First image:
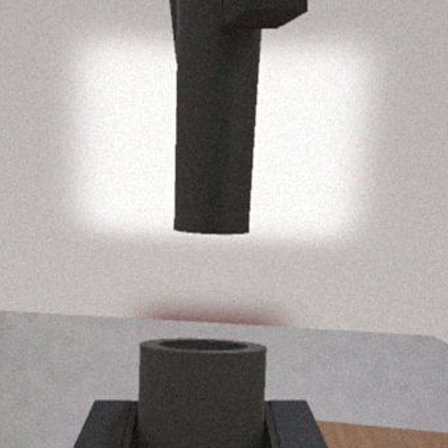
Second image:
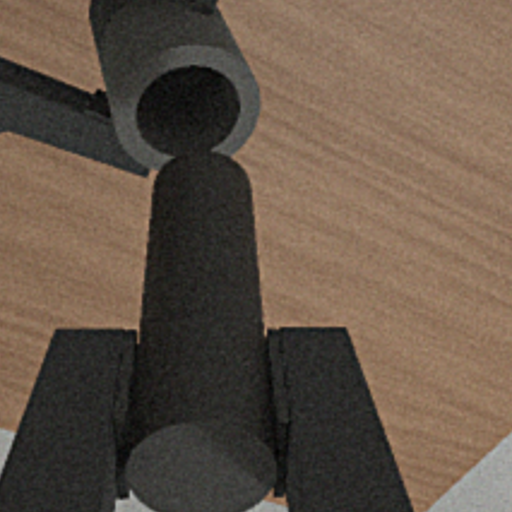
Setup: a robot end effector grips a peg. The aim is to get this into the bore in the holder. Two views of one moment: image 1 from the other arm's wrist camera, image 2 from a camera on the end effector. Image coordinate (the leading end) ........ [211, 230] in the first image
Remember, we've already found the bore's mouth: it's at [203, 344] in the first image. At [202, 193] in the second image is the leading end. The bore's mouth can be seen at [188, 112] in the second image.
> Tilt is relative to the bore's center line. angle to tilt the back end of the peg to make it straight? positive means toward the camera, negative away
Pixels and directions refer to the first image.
-13°
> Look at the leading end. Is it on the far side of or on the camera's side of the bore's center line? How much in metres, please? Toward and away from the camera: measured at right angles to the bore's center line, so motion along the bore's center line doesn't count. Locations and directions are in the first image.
Camera's side, 0.0027 m
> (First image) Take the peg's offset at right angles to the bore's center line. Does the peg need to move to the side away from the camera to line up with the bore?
Yes
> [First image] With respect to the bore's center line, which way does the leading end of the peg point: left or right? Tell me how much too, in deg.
0°
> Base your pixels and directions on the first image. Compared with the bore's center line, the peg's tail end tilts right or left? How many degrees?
0°
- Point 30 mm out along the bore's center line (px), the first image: [207, 220]
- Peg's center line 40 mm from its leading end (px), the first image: [218, 39]
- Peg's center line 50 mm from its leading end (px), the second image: [201, 403]
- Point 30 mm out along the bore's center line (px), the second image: [221, 200]
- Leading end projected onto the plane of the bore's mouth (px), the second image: [174, 114]
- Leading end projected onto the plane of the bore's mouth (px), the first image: [207, 346]
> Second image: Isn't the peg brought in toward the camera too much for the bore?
Yes
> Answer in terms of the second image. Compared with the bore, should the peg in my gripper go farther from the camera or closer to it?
It should go farther from the camera.
